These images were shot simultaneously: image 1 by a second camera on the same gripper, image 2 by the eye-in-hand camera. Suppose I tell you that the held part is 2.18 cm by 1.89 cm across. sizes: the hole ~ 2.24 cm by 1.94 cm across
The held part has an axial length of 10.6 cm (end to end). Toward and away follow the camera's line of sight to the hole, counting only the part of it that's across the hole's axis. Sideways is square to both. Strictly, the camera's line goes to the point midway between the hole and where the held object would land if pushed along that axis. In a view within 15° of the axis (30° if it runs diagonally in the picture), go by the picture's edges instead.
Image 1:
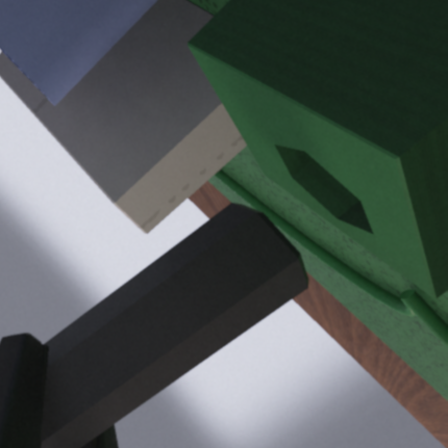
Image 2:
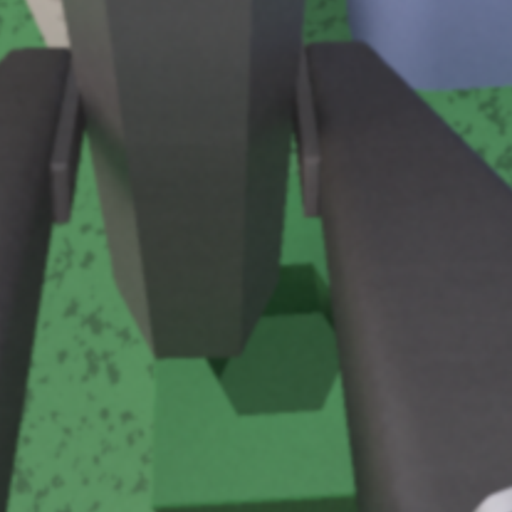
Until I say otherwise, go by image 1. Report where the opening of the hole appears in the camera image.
(322, 187)

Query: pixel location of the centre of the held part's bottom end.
(274, 240)

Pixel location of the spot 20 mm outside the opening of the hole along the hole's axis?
(229, 264)

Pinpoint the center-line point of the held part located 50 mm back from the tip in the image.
(72, 386)

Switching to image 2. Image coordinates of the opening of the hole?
(276, 336)

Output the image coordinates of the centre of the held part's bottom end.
(197, 286)

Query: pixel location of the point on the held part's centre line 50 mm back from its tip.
(189, 117)

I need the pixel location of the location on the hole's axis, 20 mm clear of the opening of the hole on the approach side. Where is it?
(262, 286)

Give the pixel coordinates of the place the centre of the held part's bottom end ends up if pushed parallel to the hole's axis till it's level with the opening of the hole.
(207, 311)

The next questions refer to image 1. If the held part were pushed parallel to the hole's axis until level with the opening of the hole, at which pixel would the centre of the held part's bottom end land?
(318, 203)

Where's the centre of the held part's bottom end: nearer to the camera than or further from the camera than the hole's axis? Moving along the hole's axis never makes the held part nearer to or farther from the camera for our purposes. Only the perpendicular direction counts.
Further

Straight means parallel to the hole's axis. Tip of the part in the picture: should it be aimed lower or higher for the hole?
higher

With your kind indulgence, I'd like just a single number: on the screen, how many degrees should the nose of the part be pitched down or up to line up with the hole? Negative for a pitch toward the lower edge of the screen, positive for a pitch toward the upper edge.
+4°

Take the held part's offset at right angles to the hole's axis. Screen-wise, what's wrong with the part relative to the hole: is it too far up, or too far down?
It's too far down on the screen.

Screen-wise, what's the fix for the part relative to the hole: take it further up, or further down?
Take it further up on the screen.

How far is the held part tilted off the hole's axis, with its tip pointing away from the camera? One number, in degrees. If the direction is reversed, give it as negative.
6

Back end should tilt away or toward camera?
away
